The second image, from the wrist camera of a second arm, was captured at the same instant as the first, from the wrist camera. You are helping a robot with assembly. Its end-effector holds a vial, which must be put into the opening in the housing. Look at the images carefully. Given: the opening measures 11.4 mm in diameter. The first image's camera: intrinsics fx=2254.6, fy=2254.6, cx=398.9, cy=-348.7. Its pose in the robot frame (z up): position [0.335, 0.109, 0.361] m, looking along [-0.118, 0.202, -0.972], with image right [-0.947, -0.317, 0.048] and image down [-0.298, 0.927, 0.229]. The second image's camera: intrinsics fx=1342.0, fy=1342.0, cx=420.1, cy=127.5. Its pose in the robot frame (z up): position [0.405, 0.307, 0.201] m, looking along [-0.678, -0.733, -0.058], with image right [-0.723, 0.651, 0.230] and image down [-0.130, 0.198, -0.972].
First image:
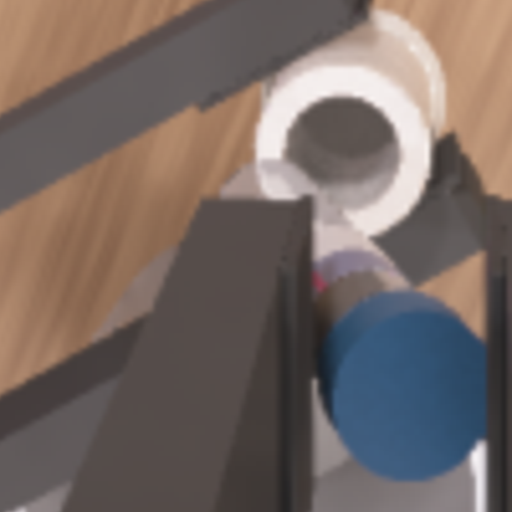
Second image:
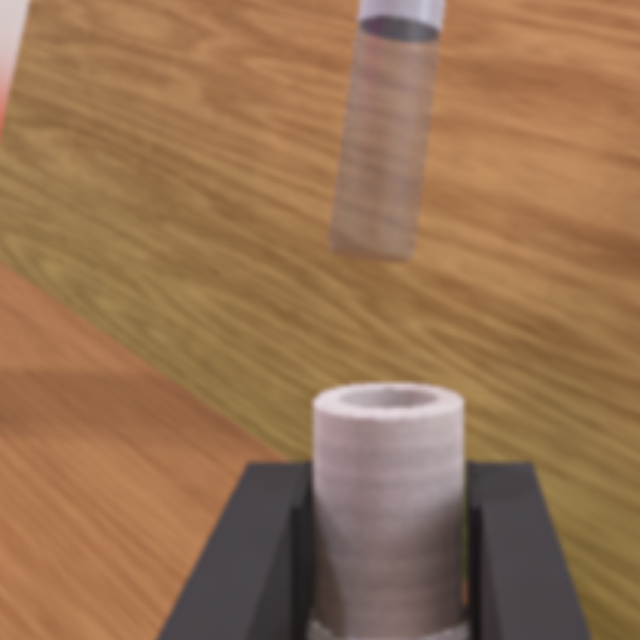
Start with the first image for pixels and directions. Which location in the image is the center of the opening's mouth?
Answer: (342, 154)
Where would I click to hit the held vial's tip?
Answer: (266, 209)
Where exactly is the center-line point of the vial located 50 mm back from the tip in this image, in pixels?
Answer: (404, 381)
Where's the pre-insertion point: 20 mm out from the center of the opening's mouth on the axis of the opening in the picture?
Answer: (330, 206)
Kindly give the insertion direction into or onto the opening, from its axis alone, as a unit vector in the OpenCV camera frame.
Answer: [0.02, -0.01, 1.00]
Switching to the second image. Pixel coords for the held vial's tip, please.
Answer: (370, 256)
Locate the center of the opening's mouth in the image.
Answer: (388, 398)
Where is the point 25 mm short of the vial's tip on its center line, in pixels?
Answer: (398, 38)
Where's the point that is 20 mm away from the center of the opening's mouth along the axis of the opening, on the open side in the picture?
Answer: (388, 221)
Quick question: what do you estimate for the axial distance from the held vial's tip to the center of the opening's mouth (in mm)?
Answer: 16.7 mm
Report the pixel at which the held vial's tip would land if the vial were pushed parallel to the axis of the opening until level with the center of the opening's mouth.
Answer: (370, 409)
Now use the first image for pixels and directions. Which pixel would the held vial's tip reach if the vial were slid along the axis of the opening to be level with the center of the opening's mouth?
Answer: (280, 165)
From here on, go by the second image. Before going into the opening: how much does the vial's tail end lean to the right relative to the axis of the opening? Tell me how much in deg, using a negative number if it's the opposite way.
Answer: +7
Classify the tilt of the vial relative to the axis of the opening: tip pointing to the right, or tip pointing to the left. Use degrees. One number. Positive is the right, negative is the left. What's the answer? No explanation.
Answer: -7
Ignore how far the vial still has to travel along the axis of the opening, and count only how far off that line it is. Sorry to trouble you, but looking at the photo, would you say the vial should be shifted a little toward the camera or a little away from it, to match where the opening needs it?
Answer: away
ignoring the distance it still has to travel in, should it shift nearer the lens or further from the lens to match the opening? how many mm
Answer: further from the lens, 5.6 mm
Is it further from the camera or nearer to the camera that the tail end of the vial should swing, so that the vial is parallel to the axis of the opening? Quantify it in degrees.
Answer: nearer, 14°
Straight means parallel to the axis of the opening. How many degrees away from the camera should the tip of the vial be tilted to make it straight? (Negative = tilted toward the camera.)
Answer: 14°
